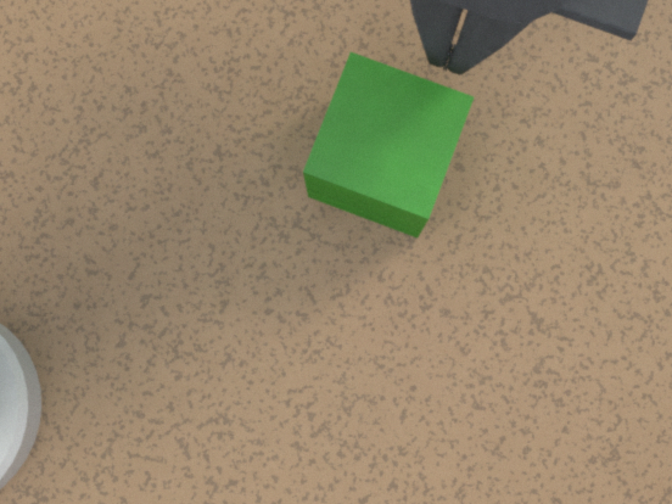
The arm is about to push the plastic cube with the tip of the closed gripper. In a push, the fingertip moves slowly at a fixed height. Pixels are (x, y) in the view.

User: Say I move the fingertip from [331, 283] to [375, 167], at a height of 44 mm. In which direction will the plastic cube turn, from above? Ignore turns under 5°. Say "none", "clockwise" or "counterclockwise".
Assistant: none

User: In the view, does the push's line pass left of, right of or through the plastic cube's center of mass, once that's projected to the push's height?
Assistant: Through it

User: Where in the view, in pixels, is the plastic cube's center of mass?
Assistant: [386, 150]
